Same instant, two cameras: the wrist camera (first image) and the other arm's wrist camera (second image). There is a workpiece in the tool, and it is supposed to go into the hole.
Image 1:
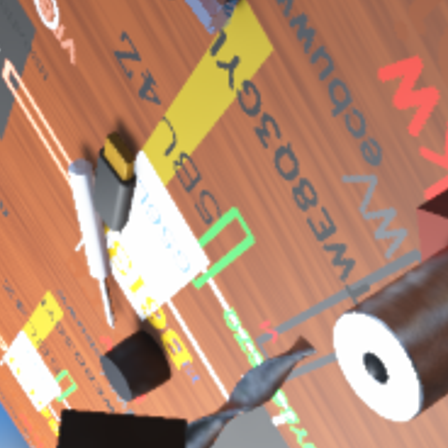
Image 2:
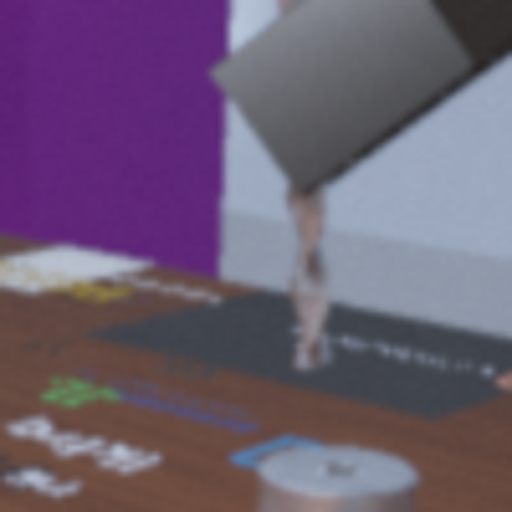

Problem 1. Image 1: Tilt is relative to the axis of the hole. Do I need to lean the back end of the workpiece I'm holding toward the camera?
Yes.
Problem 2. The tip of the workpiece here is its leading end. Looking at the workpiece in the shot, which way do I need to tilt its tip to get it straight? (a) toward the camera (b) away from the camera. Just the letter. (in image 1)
b
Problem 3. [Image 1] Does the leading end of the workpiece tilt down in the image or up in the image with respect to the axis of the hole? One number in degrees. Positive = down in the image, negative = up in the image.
-6
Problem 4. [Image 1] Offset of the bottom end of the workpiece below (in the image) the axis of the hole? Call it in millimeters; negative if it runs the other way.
-8.7
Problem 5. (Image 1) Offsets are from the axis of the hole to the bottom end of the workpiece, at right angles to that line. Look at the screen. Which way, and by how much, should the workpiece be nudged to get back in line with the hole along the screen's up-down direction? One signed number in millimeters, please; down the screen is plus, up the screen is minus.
+8.7 mm
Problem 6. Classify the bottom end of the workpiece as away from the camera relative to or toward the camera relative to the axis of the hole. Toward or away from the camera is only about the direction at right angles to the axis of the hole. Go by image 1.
Toward
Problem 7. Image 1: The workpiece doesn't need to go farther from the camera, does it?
Yes, it does.
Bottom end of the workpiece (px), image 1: (308, 343)
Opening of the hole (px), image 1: (375, 368)
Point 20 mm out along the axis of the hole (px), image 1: (277, 434)
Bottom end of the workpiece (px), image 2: (311, 362)
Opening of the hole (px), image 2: (338, 469)
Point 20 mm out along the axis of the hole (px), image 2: (348, 315)
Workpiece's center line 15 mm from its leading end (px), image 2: (308, 264)
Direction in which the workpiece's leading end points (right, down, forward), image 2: [0.10, 0.77, 0.63]
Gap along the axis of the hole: 11.1 mm
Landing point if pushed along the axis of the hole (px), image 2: (307, 443)
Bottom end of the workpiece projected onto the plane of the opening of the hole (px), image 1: (364, 307)
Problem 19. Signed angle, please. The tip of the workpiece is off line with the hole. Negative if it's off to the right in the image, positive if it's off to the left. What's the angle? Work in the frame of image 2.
-4°
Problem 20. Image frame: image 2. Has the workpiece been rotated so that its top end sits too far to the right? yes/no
no
